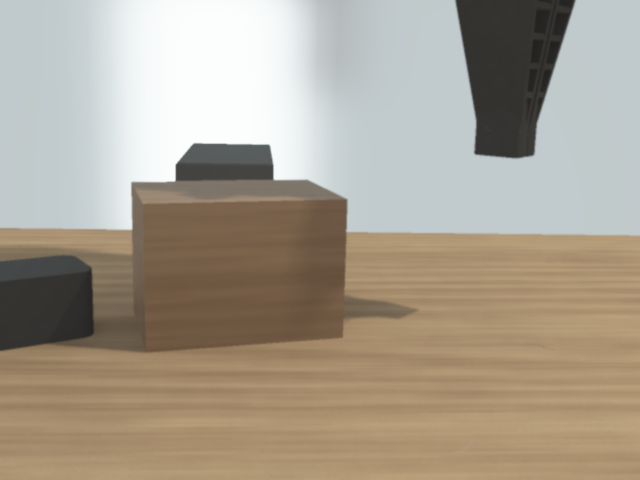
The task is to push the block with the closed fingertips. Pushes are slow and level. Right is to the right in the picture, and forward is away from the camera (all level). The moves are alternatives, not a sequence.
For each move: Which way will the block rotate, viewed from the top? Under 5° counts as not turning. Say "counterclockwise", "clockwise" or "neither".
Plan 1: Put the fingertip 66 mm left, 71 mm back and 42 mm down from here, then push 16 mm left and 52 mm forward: counterclockwise
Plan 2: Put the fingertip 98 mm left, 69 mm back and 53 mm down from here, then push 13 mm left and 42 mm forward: clockwise
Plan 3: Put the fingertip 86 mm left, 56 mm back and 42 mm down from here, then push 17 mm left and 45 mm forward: clockwise
